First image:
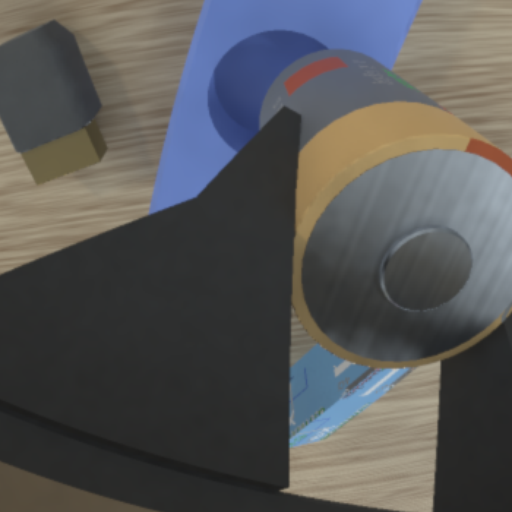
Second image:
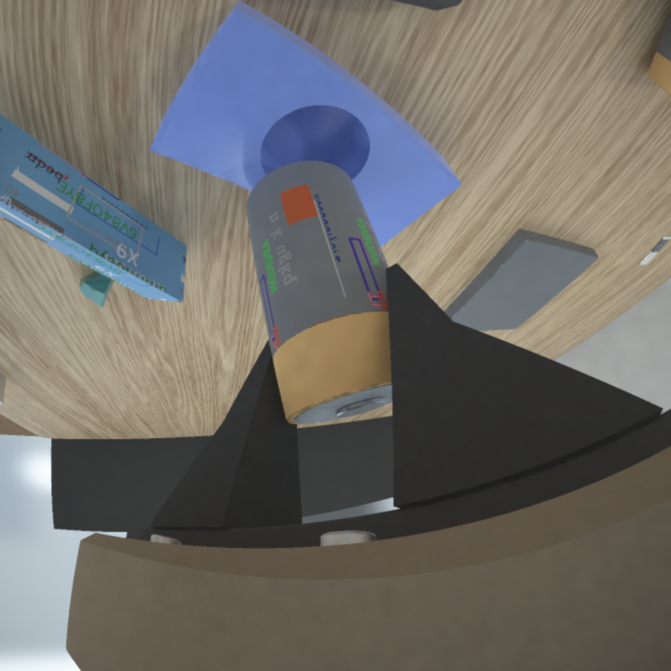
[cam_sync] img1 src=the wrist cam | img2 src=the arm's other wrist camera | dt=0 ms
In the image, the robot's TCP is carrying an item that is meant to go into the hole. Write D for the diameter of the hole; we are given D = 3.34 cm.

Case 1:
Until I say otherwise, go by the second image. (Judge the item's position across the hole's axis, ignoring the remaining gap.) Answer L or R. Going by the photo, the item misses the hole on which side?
L

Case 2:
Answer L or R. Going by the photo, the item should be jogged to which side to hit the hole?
R

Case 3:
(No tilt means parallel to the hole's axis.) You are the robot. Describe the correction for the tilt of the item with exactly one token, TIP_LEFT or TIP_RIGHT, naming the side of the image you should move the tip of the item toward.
TIP_RIGHT

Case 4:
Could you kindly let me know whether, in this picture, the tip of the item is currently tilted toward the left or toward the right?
The tip is tilted toward the left.

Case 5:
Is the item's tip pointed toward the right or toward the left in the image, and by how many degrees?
Toward the left, 3°

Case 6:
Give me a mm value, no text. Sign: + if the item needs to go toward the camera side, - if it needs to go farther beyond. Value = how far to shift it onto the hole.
9

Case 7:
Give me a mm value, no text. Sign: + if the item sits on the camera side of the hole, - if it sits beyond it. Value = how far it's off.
-9

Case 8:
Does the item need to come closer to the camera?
Yes.

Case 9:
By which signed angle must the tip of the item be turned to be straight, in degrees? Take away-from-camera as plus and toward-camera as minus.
+5°

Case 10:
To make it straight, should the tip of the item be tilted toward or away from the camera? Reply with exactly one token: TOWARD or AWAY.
AWAY

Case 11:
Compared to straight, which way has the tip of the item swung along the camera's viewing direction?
Toward the camera
